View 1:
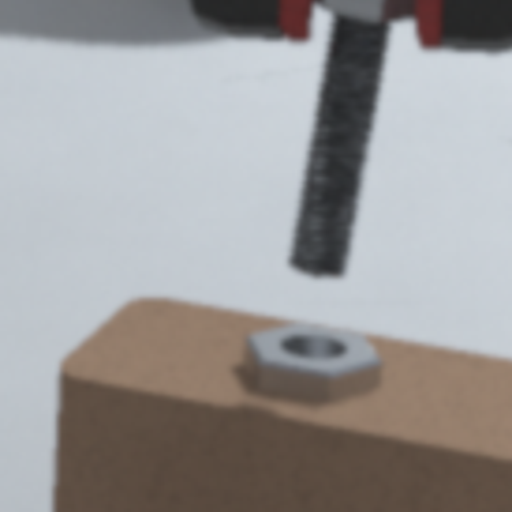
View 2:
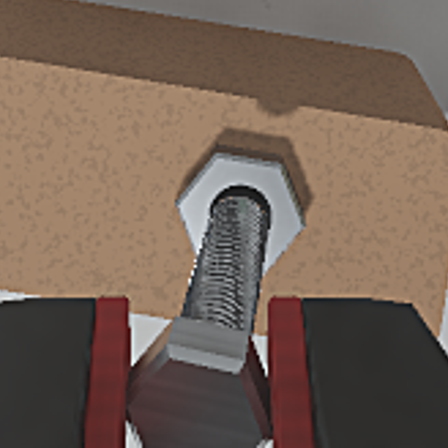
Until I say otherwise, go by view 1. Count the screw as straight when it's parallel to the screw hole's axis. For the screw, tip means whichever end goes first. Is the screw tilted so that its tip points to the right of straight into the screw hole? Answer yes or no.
no
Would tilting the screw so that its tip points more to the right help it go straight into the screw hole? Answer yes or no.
yes
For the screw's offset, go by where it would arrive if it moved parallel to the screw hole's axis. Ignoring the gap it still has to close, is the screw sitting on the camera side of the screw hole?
Yes
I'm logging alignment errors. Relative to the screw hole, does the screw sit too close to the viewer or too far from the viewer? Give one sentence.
It sits too close to the viewer.
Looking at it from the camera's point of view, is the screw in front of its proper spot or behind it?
front
